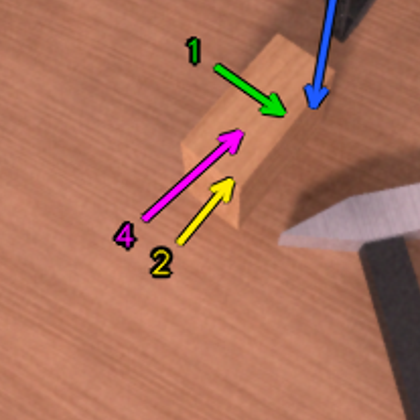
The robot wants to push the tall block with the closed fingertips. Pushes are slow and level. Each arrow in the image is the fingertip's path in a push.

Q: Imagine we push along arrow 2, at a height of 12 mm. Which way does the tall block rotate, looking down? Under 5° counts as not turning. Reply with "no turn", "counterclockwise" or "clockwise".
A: no turn
